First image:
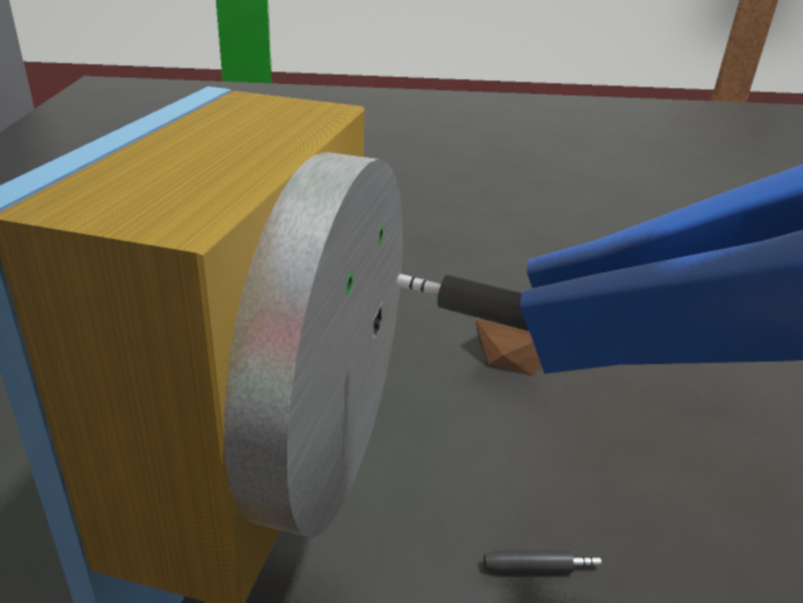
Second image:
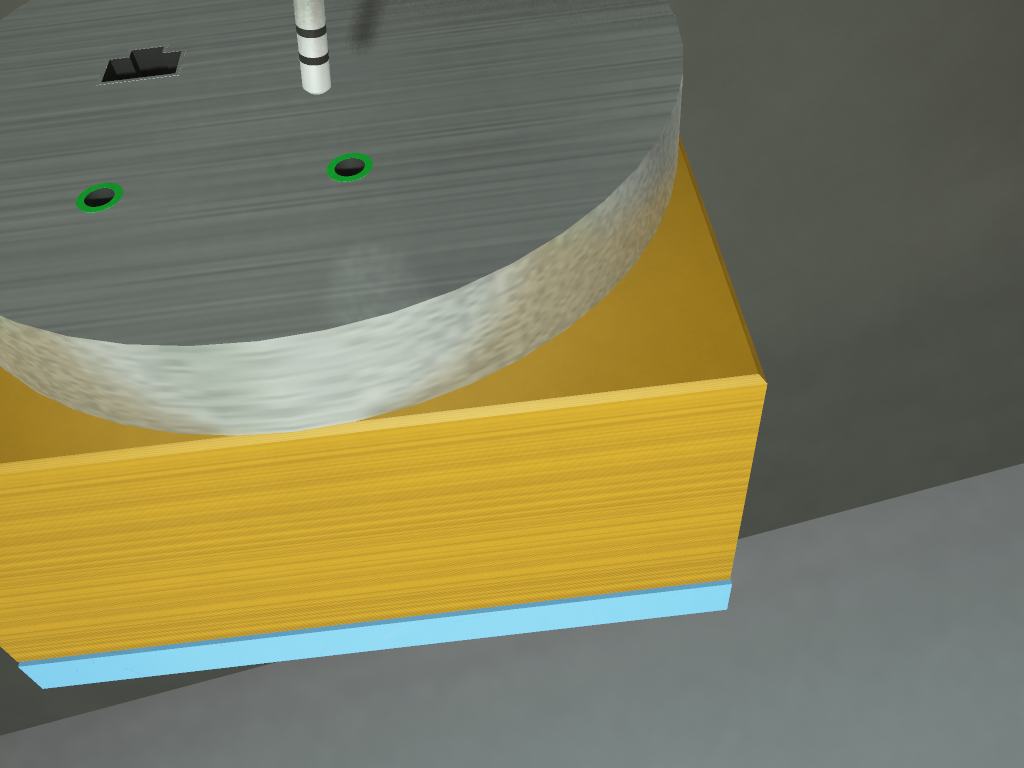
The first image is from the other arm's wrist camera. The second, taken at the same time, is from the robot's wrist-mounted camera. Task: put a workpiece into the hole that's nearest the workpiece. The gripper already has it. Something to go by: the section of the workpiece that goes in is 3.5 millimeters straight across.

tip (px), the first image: (398, 279)
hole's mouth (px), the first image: (349, 283)
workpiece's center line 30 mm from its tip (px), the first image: (497, 304)
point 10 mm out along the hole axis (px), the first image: (381, 289)
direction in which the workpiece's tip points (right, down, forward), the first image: [-0.92, -0.25, 0.30]
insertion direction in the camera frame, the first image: [-0.97, -0.17, 0.18]
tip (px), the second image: (317, 89)
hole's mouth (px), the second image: (349, 167)
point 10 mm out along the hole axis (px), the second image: (333, 104)
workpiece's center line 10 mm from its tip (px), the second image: (309, 12)
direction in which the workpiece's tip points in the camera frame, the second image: [-0.06, 0.67, 0.74]
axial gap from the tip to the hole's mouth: 15 mm
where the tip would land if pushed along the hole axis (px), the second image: (342, 184)
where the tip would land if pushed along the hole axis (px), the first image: (350, 271)
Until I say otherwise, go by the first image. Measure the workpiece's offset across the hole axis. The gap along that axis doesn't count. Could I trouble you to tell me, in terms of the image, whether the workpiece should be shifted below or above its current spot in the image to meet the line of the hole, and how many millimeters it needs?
Below, 4 mm
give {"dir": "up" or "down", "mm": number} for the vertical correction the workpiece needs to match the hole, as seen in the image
{"dir": "down", "mm": 4}
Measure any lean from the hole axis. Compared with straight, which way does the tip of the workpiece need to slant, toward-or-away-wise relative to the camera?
Toward the camera
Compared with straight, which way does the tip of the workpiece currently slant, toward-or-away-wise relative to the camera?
Away from the camera
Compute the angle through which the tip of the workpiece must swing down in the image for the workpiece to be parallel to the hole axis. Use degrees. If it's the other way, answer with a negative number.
5
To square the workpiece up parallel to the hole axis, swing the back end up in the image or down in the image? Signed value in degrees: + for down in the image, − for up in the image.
-5
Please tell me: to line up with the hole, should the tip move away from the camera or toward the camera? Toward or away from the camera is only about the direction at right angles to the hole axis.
away
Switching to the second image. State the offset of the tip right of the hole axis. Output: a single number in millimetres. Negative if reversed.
-2
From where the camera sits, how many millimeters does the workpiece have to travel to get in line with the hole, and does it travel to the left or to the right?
2 mm, to the right
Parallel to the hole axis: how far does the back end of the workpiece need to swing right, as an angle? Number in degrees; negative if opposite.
-8
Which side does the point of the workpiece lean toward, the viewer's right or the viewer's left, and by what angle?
The viewer's left, 8°
